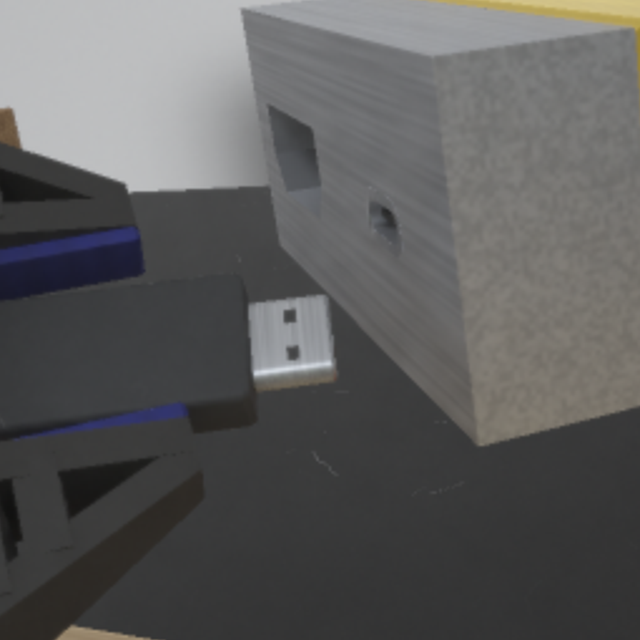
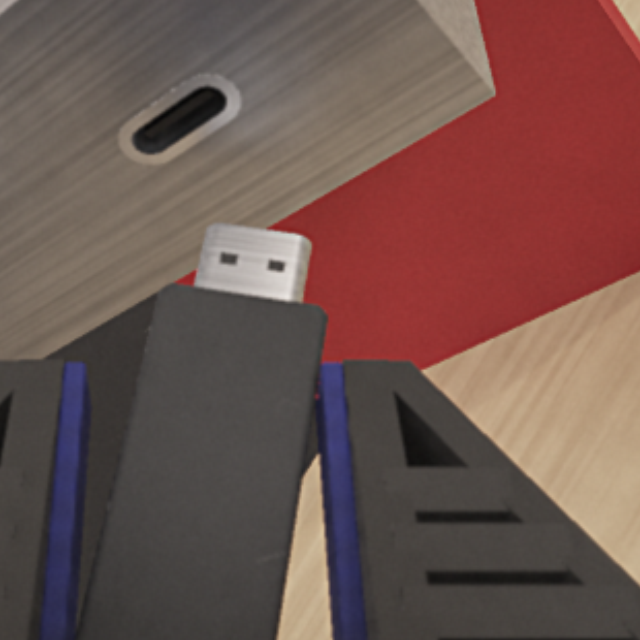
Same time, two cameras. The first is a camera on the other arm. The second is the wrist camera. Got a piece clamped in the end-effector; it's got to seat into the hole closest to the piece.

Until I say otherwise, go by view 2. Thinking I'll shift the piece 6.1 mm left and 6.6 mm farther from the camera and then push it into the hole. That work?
No. That move goes the wrong way. Swing the piece's back end 11 degrees right and 8 degrees closer to the camera, pivoting on its tip. Twist it 41 degrees counterclockwise, as seen from its back end. Move the piece 6.1 mm left and 6.6 mm closer to the camera. Then slide it straight in.
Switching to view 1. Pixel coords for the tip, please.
(332, 336)
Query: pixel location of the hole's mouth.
(383, 221)
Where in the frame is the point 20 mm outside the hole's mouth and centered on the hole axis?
(142, 265)
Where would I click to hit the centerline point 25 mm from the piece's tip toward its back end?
(30, 376)
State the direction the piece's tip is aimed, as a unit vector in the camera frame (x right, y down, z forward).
[0.98, -0.13, 0.12]
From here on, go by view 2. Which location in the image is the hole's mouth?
(178, 121)
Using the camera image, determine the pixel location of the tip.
(259, 236)
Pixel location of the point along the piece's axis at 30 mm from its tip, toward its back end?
(185, 607)
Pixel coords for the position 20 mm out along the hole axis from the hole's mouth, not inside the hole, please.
(174, 324)
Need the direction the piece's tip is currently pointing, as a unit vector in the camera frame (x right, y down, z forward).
[0.19, -0.87, 0.46]
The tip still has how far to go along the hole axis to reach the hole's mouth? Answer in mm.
5.9 mm
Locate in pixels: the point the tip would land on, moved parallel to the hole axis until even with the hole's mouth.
(257, 182)
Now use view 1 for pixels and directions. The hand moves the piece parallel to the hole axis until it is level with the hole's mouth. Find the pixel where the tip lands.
(398, 322)
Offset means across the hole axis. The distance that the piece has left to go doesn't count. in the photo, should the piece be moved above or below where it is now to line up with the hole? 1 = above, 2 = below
1
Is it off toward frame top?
No
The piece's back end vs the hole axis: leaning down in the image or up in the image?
up
